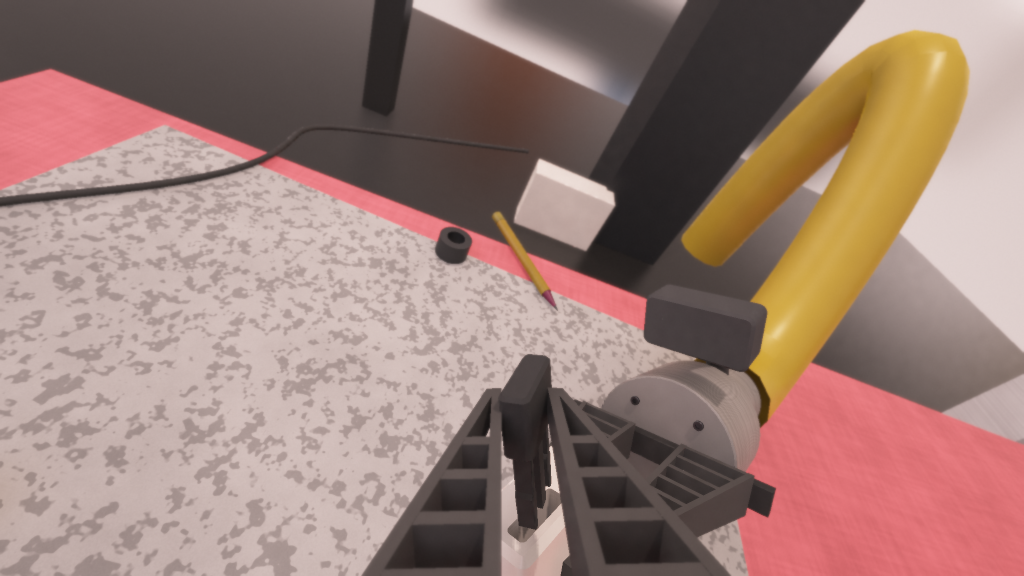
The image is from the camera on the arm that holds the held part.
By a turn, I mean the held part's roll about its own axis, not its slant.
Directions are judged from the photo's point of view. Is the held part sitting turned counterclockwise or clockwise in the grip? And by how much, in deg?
20° clockwise

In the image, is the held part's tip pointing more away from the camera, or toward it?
away

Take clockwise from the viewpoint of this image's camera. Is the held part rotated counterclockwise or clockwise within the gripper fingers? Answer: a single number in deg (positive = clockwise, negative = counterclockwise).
20
